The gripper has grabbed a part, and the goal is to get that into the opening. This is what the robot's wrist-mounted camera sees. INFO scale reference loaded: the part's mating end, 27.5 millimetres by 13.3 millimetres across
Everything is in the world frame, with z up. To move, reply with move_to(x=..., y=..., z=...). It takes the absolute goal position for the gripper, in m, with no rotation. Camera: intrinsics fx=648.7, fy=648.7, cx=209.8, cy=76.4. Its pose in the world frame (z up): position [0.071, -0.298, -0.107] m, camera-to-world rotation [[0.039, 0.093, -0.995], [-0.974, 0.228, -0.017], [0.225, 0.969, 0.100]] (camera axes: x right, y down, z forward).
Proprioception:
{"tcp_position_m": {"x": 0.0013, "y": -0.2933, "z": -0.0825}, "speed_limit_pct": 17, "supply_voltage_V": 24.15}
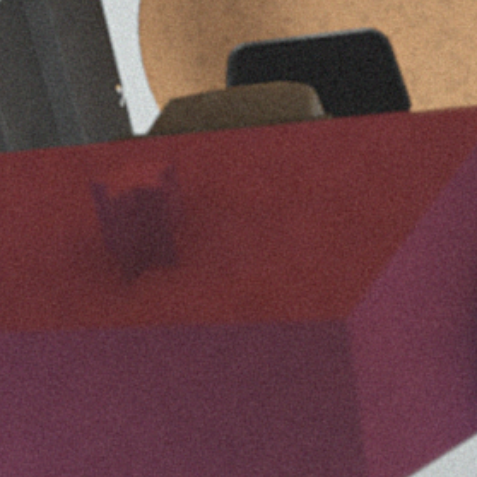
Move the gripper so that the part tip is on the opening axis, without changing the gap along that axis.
move_to(x=0.0047, y=-0.3033, z=-0.0842)
